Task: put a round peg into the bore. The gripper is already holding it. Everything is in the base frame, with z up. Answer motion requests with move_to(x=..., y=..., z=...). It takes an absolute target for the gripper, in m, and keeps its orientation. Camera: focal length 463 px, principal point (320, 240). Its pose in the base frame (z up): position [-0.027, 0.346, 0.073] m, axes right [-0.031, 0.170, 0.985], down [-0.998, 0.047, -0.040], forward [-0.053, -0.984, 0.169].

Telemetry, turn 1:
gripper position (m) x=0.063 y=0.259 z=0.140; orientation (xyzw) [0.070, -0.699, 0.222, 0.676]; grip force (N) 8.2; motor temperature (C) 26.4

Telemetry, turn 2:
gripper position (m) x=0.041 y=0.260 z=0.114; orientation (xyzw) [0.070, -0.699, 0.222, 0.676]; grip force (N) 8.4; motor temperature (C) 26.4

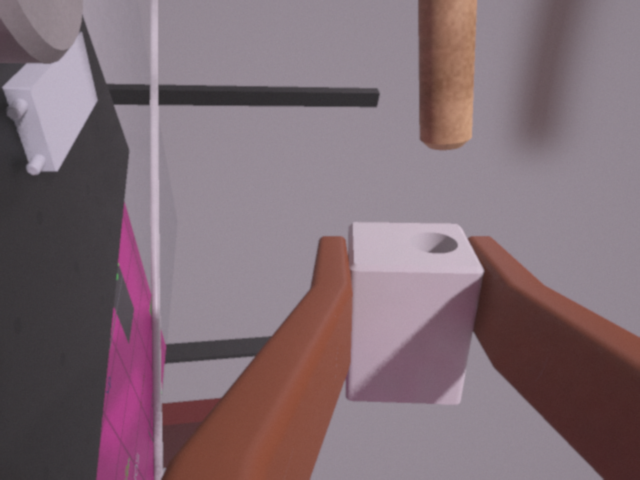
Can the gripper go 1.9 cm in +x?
move_to(x=0.060, y=0.260, z=0.114)

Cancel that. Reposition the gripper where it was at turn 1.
move_to(x=0.063, y=0.259, z=0.140)

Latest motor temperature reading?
26.4 C

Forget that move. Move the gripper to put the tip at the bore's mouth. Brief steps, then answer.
Now at x=0.041 y=0.260 z=0.114
Move by x=-0.024 y=-0.012 z=0.002
x: 0.041 - 0.024 = 0.017
y: 0.260 - 0.012 = 0.248
z: 0.114 + 0.002 = 0.116
=> move_to(x=0.017, y=0.248, z=0.116)
